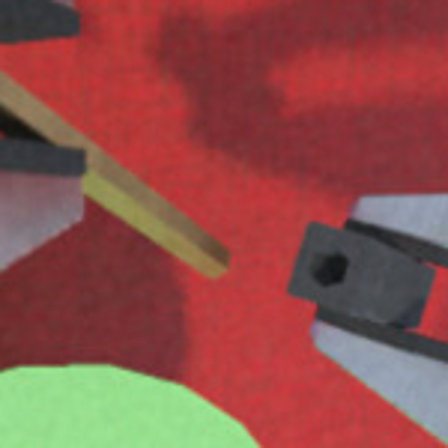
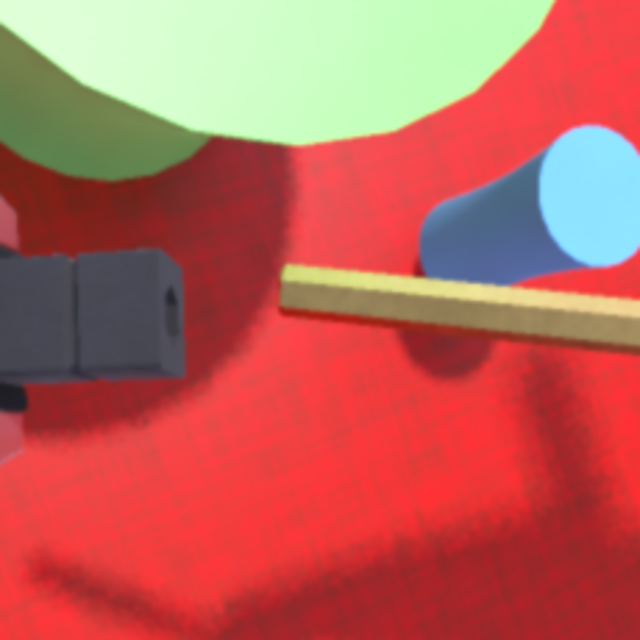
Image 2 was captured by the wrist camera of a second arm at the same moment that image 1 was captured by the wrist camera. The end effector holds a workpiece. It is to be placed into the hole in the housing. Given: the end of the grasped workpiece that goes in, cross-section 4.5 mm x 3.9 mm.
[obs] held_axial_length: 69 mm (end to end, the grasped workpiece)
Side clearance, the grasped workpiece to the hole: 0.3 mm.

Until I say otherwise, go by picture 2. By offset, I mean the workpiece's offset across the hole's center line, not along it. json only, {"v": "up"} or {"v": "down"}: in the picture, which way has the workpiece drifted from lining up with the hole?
{"v": "up"}
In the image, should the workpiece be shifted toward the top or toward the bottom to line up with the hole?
Toward the bottom
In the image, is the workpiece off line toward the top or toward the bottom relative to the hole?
Toward the top
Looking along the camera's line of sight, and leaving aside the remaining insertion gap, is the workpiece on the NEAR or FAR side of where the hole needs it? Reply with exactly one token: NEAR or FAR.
FAR
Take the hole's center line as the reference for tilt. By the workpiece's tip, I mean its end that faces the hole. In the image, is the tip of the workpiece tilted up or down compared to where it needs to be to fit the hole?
up
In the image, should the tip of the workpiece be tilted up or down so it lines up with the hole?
down
